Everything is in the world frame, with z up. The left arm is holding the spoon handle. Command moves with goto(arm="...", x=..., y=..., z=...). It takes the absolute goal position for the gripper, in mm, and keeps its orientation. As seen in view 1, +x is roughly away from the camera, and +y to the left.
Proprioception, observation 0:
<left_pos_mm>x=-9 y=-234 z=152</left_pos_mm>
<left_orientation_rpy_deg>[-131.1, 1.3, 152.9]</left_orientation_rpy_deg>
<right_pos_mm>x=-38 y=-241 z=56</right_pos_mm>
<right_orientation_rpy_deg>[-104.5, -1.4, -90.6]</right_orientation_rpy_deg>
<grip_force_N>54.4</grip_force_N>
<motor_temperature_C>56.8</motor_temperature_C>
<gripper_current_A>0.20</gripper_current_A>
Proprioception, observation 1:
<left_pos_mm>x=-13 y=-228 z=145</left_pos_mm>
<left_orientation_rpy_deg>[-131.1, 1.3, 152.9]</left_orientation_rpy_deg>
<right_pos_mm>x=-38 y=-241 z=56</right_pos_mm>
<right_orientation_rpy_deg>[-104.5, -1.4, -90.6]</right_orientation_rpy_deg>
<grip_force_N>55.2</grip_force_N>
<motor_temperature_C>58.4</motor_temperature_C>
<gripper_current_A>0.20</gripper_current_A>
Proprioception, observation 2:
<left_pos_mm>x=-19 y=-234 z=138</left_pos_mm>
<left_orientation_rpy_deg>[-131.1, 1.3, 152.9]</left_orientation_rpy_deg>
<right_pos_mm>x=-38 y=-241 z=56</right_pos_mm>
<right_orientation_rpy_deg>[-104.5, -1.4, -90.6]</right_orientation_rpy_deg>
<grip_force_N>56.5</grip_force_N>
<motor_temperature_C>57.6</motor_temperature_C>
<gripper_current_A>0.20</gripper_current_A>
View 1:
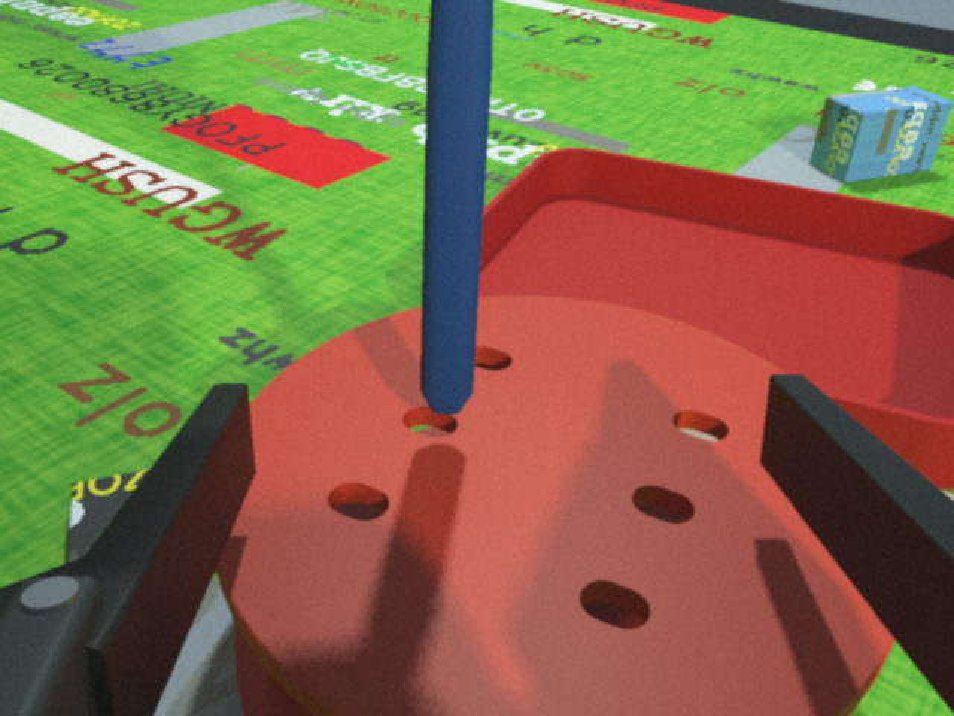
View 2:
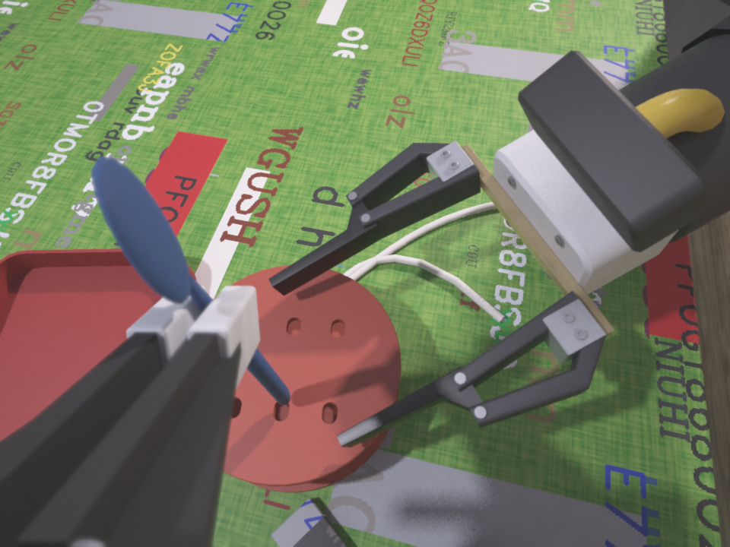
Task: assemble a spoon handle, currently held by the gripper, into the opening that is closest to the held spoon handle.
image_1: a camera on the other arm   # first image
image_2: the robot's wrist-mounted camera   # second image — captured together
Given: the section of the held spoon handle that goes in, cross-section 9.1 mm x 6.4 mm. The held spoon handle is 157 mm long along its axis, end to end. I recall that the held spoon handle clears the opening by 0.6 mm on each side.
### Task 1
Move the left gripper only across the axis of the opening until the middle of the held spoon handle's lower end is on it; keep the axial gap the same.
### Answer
goto(arm="left", x=-15, y=-231, z=138)
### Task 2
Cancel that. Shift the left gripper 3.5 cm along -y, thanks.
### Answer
goto(arm="left", x=-19, y=-269, z=138)
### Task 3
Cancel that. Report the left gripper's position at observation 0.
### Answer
x=-9 y=-234 z=152
